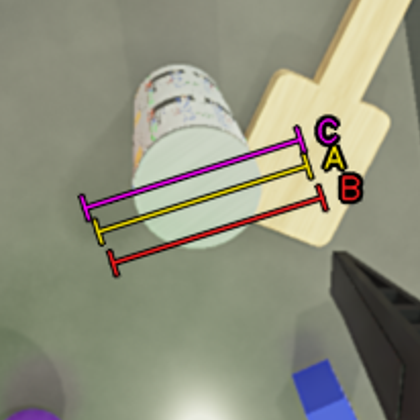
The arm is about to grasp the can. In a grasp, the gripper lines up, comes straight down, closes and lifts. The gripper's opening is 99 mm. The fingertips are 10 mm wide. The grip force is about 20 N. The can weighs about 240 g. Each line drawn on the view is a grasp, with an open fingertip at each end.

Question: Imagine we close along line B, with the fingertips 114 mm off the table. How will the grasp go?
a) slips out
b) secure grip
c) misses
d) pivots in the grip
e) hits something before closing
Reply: a
